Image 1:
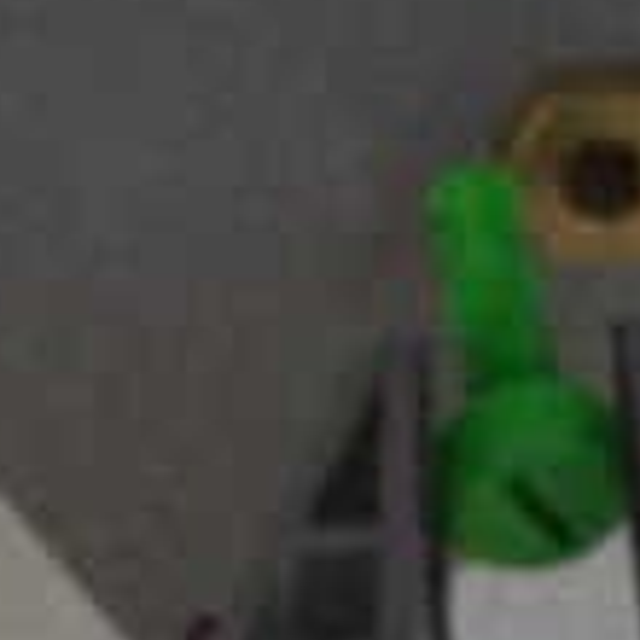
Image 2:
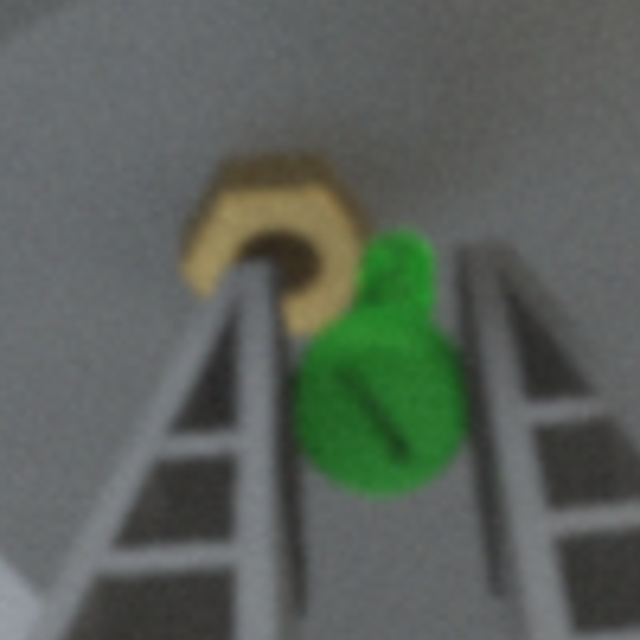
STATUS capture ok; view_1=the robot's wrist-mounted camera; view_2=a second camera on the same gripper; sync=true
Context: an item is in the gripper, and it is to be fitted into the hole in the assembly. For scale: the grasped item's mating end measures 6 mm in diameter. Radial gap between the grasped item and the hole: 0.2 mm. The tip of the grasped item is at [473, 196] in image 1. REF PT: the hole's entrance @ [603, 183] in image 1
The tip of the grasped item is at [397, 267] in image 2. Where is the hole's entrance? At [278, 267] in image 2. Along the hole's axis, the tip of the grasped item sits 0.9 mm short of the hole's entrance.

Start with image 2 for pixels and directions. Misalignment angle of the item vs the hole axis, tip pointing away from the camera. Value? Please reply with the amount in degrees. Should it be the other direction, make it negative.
14
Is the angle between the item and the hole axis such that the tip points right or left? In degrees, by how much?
right, 5°
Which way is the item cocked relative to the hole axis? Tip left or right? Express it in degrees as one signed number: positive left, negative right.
-5
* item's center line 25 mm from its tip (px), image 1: [531, 469]
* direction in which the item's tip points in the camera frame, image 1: [-0.15, -0.58, 0.80]
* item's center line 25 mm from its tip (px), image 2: [380, 397]
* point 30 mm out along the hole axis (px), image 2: [286, 525]
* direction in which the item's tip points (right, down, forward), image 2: [0.06, -0.19, 0.98]
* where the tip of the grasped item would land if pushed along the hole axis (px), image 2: [396, 261]
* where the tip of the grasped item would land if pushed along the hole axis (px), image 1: [473, 190]
